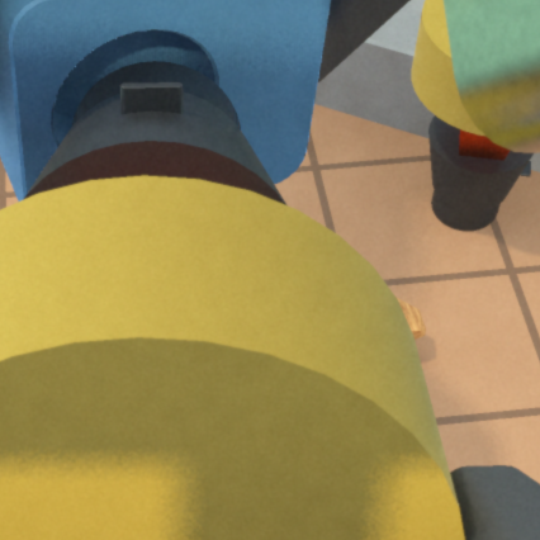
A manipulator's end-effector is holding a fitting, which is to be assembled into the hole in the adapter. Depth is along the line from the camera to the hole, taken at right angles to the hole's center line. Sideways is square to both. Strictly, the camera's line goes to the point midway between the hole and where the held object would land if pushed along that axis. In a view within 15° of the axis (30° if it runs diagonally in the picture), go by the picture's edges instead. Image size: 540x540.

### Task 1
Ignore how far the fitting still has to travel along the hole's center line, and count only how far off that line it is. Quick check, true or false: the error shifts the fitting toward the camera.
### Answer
False

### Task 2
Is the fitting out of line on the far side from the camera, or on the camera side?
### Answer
On the far side from the camera, 2 mm.

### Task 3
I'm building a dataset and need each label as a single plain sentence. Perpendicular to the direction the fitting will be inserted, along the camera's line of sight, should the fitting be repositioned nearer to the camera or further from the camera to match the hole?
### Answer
It should be repositioned nearer to the camera.

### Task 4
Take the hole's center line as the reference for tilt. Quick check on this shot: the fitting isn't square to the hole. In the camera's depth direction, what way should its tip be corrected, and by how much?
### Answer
Toward the camera, 21°

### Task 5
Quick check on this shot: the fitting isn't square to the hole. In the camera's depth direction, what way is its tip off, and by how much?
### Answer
Away from the camera, 21°

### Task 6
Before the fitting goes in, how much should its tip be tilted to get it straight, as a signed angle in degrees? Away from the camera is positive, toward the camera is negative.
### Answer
-21°

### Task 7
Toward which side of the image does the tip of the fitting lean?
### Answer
Right

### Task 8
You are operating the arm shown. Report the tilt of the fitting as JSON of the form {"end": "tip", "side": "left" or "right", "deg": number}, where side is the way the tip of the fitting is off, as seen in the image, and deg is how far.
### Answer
{"end": "tip", "side": "right", "deg": 13}

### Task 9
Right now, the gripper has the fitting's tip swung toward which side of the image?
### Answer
Right
